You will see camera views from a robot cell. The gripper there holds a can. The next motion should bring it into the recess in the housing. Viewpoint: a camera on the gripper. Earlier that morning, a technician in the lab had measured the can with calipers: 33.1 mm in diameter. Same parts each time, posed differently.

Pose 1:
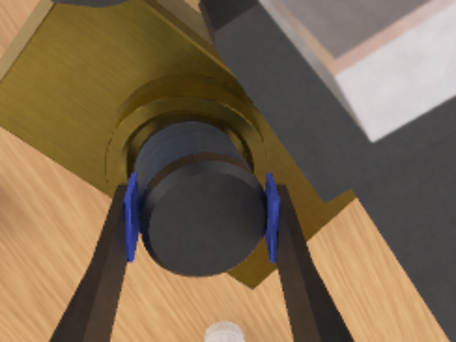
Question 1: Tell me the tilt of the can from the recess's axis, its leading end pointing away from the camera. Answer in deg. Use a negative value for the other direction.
+6
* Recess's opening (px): (186, 171)
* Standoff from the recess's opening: 3.1 mm

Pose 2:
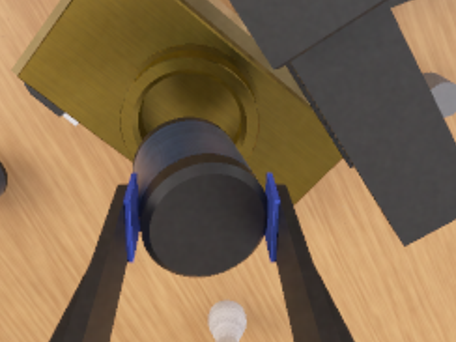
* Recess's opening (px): (189, 125)
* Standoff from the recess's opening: 33.1 mm

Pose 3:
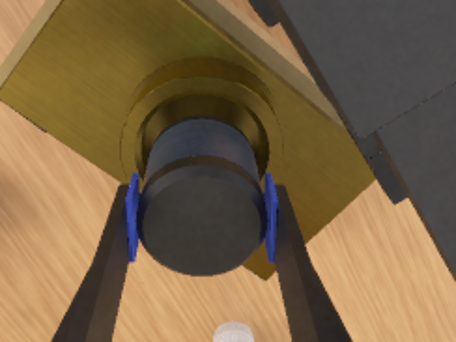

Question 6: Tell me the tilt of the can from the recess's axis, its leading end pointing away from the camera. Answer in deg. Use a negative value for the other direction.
0
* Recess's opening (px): (201, 154)
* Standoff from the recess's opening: 4.6 mm

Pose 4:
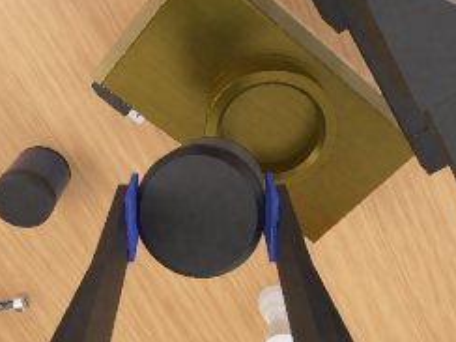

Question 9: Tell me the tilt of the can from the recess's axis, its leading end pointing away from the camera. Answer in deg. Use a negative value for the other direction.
+21
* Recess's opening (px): (270, 133)
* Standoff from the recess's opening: 43.0 mm

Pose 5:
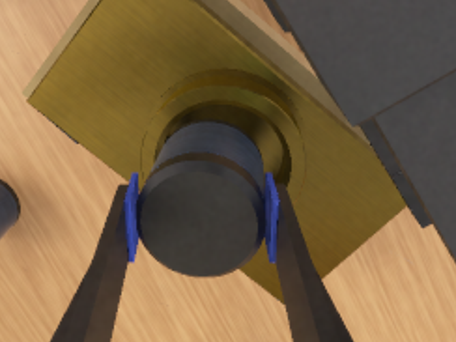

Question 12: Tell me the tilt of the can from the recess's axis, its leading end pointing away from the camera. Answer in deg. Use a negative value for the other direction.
0
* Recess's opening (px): (221, 165)
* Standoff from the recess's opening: 2.1 mm

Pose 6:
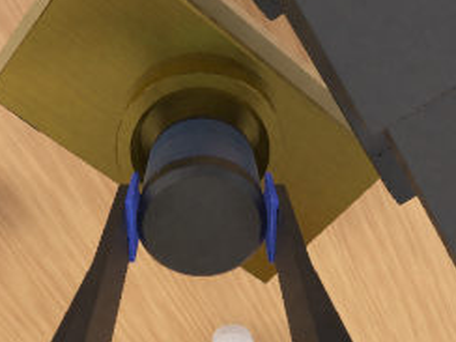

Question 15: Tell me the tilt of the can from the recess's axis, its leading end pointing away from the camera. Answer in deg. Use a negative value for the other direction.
0
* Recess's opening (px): (200, 153)
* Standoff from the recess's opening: 0.2 mm

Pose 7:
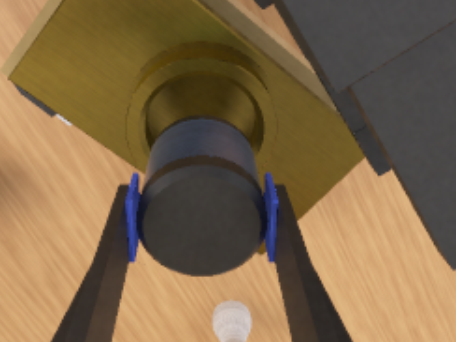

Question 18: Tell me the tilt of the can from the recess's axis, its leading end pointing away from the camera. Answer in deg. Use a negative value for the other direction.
0
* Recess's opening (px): (201, 131)
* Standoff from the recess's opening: 17.9 mm

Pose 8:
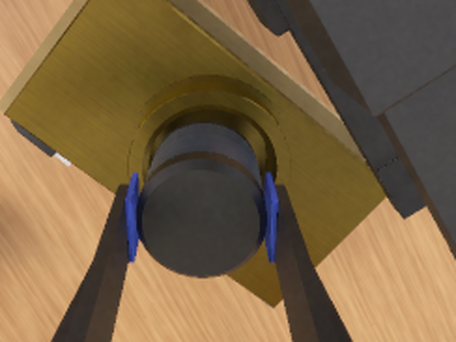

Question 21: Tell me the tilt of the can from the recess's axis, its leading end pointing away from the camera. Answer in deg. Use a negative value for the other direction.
0
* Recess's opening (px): (209, 170)
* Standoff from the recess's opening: 3.4 mm
